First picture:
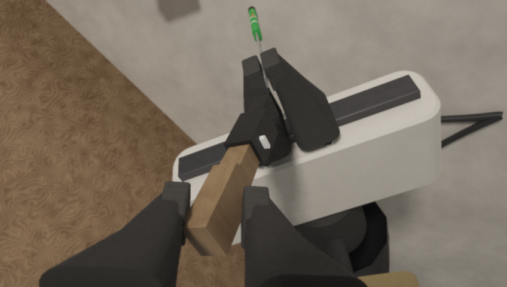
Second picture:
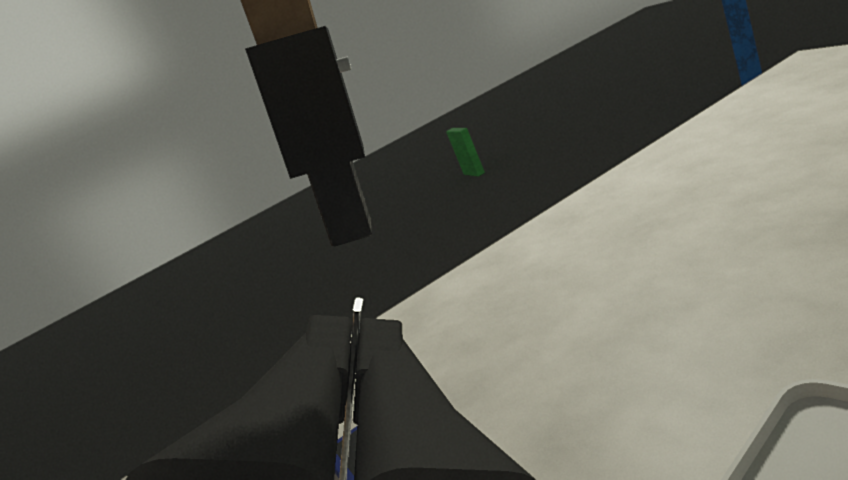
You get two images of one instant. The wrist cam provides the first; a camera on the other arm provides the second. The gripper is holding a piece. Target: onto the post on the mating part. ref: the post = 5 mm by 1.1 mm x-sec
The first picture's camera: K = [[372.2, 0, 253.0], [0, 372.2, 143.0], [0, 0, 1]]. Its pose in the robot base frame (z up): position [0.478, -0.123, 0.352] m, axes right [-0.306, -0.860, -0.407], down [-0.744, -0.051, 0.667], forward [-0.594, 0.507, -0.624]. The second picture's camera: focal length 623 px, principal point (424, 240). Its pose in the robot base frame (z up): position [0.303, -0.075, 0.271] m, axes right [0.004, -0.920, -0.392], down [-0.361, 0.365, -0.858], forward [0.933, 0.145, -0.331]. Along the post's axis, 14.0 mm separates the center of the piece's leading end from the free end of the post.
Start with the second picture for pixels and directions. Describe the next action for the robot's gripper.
Swing the piece's rear end 21.5 degrees right, pivoting on its leading end. Roll it 6.1 degrees clockwise, as seen from its rear end. Shift the piece 2.0 mm right and 2.9 mm away from the camera. Then slide it straight on.

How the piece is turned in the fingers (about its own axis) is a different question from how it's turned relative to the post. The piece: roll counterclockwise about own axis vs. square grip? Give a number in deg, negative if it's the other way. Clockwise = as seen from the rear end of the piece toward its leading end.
32.2
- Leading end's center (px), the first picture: (267, 105)
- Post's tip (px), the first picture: (266, 82)
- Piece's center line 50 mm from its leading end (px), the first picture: (225, 195)
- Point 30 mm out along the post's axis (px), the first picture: (273, 118)
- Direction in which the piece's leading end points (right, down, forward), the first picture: [0.29, -0.64, 0.71]
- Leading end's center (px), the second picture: (352, 232)
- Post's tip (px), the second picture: (358, 304)
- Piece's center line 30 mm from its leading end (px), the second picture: (291, 43)
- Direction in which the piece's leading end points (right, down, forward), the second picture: [0.26, 0.91, 0.31]
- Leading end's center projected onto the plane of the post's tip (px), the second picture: (345, 311)
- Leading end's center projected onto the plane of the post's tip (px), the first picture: (264, 90)
